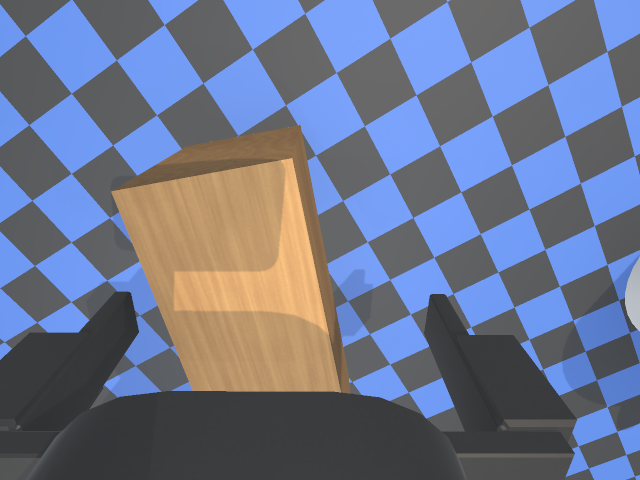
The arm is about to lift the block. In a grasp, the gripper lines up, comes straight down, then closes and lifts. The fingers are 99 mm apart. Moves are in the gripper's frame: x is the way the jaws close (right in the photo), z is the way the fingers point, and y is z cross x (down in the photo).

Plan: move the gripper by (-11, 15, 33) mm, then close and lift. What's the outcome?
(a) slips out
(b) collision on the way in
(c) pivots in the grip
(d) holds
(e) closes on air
d

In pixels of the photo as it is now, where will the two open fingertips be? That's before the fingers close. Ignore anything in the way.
(149, 296) and (377, 298)

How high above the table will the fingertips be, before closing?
31 mm

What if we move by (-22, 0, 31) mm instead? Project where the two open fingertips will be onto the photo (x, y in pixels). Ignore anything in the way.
(115, 268) and (354, 270)

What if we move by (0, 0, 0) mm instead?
(136, 311) and (426, 313)
